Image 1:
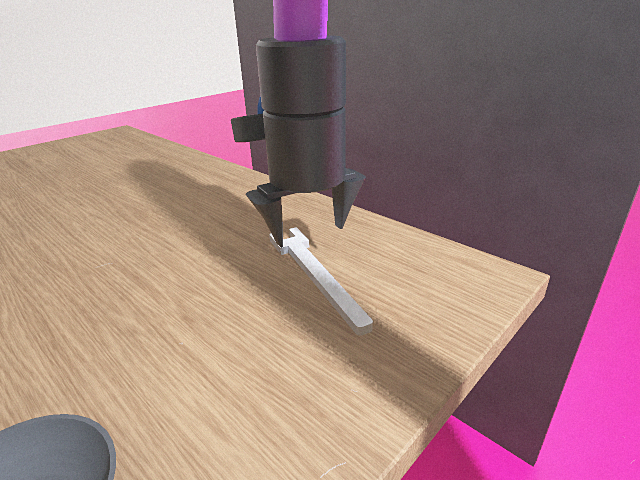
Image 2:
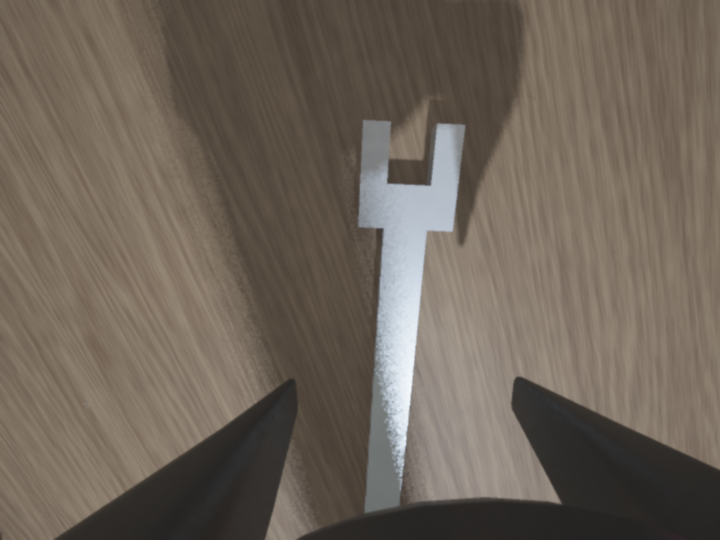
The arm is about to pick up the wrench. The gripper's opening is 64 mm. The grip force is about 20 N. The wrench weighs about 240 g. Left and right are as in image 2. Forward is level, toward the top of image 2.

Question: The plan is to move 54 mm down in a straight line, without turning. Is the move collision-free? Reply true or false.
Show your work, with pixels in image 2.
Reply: Path of the gripper's tip: (403, 393) to (390, 320)
Height above the table: 41 mm to -12 mm
After 42 mm, a finger hits the table at (470, 340).
Answer: false
